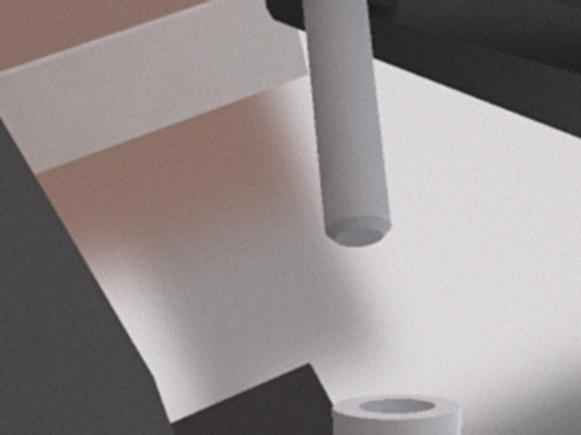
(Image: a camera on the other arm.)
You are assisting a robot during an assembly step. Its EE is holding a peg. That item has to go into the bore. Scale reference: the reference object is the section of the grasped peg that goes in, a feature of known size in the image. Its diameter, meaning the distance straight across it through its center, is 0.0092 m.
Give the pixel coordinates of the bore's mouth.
[396, 405]

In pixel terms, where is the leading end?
[359, 238]

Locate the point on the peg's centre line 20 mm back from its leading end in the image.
[345, 104]

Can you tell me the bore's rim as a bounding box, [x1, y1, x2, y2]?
[358, 398, 435, 413]

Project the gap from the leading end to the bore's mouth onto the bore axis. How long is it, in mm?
23 mm

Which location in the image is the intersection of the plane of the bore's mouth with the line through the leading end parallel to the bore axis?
[362, 404]

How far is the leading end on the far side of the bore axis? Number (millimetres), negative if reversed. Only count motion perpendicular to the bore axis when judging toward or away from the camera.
1

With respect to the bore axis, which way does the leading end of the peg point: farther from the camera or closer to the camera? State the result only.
Closer

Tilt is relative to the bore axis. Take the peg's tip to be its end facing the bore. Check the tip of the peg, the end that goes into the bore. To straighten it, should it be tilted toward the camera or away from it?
Away from it

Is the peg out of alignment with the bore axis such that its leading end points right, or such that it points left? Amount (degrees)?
5 degrees right

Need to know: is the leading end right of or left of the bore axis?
Left
